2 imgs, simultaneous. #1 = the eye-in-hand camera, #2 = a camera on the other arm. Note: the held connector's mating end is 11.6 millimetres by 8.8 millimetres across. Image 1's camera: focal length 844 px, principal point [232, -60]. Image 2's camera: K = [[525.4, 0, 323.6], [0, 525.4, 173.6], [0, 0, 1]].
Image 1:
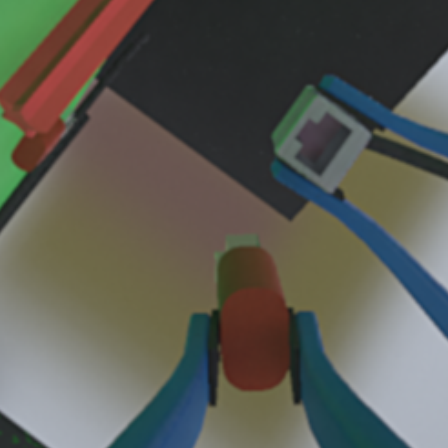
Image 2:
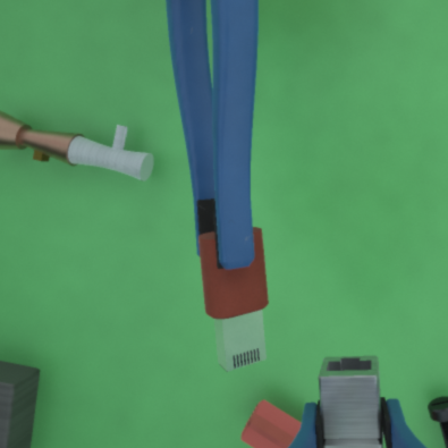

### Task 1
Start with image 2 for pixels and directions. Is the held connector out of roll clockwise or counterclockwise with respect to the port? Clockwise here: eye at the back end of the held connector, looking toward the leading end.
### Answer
counterclockwise
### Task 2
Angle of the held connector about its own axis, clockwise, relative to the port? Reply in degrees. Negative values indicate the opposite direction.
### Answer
-37.4
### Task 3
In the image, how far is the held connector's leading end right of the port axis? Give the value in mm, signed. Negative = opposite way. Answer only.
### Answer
-29.0
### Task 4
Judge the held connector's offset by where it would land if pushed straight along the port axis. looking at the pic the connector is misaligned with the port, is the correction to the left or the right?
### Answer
to the right
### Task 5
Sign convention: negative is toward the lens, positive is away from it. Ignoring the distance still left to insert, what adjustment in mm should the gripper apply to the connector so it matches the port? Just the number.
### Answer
-5.4
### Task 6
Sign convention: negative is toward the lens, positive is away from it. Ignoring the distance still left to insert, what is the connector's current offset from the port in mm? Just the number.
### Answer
5.4
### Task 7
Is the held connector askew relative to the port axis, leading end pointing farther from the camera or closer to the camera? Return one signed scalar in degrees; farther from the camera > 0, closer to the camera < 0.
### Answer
4.6
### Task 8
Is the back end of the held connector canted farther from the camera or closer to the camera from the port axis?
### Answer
closer
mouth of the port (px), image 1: [323, 144]
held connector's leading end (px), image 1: [241, 262]
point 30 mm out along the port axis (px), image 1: [339, 171]
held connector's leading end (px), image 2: [242, 361]
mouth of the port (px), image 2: [349, 365]
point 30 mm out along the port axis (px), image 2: [342, 254]
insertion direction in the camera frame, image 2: [0.07, 1.00, 0.01]
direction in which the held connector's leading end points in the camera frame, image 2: [0.08, 0.99, 0.09]
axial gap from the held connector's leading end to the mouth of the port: 1.7 mm
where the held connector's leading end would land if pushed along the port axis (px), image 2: [242, 368]
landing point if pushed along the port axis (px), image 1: [241, 259]
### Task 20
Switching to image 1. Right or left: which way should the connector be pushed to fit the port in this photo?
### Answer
It should be pushed to the right.
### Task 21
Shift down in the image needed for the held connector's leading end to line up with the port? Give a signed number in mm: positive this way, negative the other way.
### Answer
-23.9
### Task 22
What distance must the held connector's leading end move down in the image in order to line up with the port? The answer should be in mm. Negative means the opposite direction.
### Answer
-23.9
